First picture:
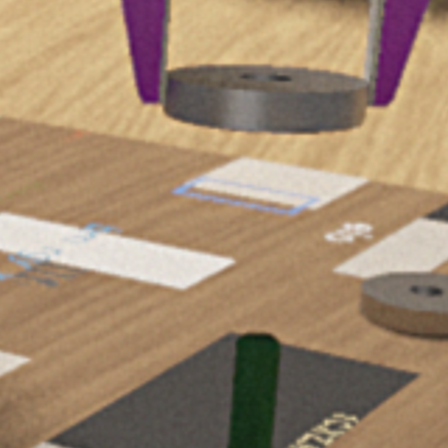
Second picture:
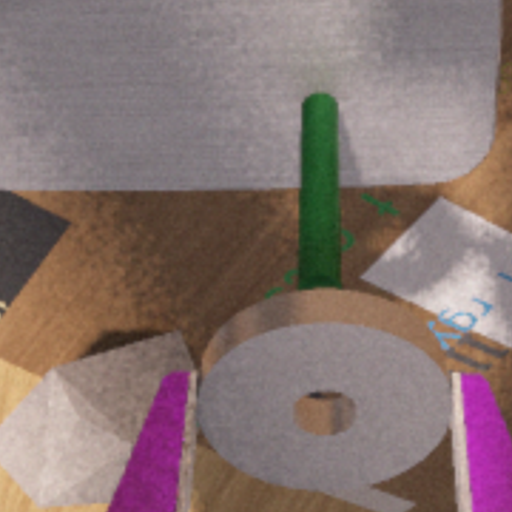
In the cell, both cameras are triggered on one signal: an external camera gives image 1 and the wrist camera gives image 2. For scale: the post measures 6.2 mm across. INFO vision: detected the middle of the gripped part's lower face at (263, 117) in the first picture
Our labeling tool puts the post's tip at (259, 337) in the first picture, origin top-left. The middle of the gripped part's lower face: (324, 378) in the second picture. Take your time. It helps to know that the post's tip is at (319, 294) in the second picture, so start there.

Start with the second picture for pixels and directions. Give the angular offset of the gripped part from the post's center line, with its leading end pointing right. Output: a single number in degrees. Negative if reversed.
-0.5
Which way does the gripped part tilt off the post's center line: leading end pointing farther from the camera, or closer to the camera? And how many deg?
Farther, 4.5 deg
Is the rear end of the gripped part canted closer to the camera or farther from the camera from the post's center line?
Closer
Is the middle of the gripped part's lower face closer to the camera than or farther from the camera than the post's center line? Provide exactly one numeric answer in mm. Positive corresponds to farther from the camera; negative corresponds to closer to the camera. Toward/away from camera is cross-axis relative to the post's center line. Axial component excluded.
-14.3
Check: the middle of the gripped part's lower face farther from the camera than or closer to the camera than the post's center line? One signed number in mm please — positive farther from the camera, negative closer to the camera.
-14.3
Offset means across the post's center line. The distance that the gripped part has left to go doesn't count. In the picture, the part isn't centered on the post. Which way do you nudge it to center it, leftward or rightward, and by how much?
Leftward, 0.6 mm
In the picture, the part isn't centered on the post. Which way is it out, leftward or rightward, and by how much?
Rightward, 0.6 mm
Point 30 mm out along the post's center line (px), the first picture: (277, 118)
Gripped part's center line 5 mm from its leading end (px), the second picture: (325, 410)
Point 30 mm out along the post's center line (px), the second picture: (318, 473)
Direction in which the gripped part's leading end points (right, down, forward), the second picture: [0.00, -0.43, 0.90]
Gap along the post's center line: 26.7 mm
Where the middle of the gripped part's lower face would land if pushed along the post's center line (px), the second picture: (324, 218)
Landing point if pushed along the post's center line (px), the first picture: (248, 303)
